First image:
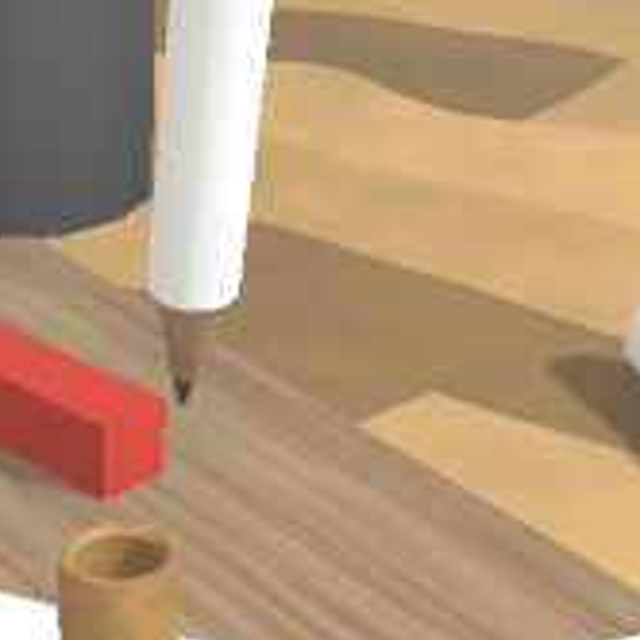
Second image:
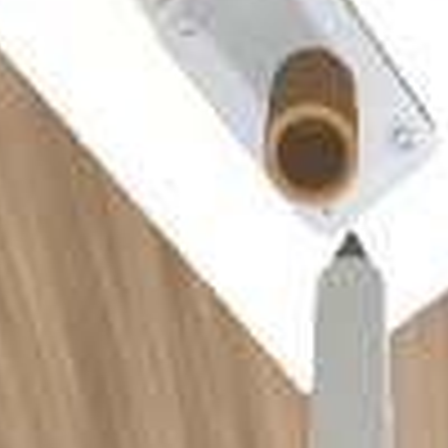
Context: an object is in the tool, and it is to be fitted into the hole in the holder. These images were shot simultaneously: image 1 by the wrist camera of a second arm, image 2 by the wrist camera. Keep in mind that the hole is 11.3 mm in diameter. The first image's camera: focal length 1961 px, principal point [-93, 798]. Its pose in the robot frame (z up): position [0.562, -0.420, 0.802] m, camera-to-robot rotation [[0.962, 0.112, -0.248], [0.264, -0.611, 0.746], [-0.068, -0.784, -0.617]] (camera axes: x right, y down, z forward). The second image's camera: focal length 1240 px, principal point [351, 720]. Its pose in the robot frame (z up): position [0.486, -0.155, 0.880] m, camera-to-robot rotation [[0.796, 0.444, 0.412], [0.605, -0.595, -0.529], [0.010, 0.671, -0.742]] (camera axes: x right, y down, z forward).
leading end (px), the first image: [182, 402]
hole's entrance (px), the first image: [118, 552]
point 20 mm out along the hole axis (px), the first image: [118, 407]
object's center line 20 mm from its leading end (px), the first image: [196, 250]
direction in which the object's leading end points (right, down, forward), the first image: [0.02, 0.69, 0.72]
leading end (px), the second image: [351, 232]
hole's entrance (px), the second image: [311, 155]
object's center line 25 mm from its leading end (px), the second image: [351, 328]
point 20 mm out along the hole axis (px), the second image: [309, 200]
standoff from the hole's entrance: 0.021 m
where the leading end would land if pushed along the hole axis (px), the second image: [349, 183]
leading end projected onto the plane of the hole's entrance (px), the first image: [179, 555]
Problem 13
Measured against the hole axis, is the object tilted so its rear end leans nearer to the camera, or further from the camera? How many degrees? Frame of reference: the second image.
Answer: 9° further
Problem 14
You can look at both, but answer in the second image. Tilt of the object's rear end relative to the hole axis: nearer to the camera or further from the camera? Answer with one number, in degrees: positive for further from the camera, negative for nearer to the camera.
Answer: 9
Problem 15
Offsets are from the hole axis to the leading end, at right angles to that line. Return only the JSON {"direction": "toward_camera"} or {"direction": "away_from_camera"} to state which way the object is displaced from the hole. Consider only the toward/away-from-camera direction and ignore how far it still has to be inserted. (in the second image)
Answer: {"direction": "away_from_camera"}
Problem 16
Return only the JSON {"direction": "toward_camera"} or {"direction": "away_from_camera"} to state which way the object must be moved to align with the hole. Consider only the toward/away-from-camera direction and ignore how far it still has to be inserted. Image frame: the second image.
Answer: {"direction": "toward_camera"}
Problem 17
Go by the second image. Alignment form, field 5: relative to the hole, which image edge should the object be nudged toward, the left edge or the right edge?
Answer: Left edge
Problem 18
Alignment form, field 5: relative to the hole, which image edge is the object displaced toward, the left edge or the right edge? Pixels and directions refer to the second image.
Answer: Right edge
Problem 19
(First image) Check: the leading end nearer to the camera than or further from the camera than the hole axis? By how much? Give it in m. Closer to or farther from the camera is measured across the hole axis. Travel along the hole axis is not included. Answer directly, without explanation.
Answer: 0.001 m nearer
